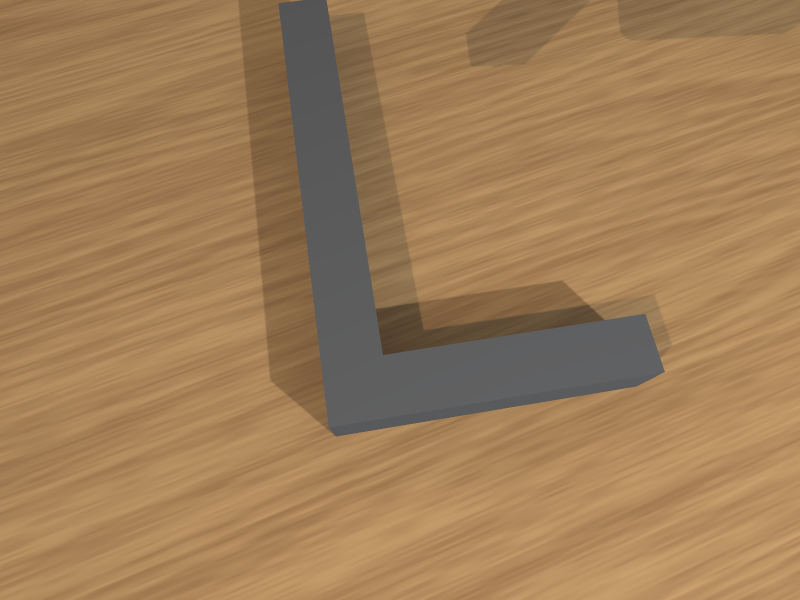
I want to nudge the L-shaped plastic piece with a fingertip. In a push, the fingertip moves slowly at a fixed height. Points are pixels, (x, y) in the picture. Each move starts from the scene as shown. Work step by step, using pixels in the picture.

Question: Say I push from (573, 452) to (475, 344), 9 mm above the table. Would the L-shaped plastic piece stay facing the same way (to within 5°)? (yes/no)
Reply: Center of mass: (387, 250)
The line of the push goes through the center of mass.
That leaves almost no lever to turn it.
Answer: yes

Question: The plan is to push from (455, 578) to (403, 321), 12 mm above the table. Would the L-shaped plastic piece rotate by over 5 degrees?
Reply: Center of mass: (387, 250)
The line of the push goes through the center of mass.
That leaves almost no lever to turn it.
Answer: No

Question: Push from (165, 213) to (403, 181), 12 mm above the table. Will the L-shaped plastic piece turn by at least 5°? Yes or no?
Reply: Center of mass: (387, 250)
Looking along the push, its line passes 21 mm left of the center of mass.
Pushing on the left turns it clockwise.
Answer: Yes

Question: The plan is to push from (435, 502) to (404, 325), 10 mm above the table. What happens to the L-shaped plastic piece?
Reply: Center of mass: (387, 250)
Looking along the push, its line passes 1 mm right of the center of mass.
That leaves almost no lever to turn it.
Answer: It slides along with almost no turn.

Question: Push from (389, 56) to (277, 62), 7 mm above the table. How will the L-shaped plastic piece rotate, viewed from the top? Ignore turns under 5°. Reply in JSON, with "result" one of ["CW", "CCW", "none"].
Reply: Center of mass: (387, 250)
Looking along the push, its line passes 77 mm right of the center of mass.
Pushing on the right turns it counterclockwise.
Answer: {"result": "CCW"}

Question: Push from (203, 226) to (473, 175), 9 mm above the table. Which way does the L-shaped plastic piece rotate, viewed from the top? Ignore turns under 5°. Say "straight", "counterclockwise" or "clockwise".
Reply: Center of mass: (387, 250)
Looking along the push, its line passes 20 mm left of the center of mass.
Pushing on the left turns it clockwise.
Answer: clockwise

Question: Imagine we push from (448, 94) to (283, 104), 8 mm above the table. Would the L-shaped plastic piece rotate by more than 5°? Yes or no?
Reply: Center of mass: (387, 250)
Looking along the push, its line passes 58 mm right of the center of mass.
Pushing on the right turns it counterclockwise.
Answer: Yes

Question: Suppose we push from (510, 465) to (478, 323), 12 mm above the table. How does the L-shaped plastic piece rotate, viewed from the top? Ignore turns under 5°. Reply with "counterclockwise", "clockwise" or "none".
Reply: Center of mass: (387, 250)
Looking along the push, its line passes 22 mm right of the center of mass.
Pushing on the right turns it counterclockwise.
Answer: counterclockwise
